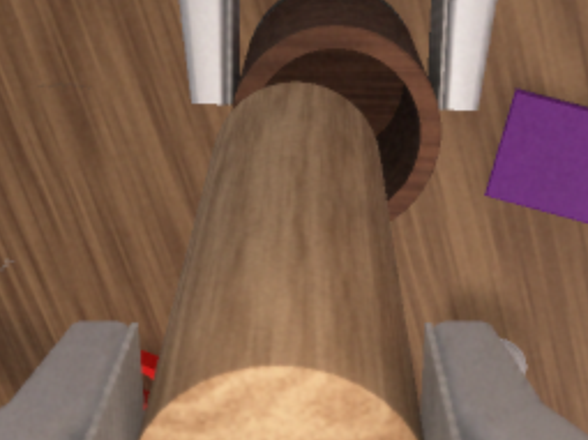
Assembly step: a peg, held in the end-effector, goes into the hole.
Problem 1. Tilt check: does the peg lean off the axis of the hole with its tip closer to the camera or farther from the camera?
closer
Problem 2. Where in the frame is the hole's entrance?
(335, 137)
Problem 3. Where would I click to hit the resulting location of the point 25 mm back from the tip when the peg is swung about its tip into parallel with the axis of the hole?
(293, 217)
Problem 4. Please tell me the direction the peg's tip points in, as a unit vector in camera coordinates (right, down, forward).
[0.00, -0.51, 0.86]
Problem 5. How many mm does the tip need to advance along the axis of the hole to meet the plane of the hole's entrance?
Can't tell exactly when looking along the axis: probably 0 to 11 mm. A side view would settle it.
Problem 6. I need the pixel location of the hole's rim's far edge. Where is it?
(334, 219)
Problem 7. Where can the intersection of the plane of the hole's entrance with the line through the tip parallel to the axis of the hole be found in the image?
(296, 163)
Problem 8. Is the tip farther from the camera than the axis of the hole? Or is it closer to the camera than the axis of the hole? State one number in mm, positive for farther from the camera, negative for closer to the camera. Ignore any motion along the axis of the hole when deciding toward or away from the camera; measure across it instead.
4.3
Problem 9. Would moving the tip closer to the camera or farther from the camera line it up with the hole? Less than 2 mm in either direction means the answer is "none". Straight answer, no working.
closer
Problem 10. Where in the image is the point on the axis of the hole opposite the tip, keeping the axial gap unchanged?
(335, 140)
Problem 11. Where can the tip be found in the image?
(296, 167)
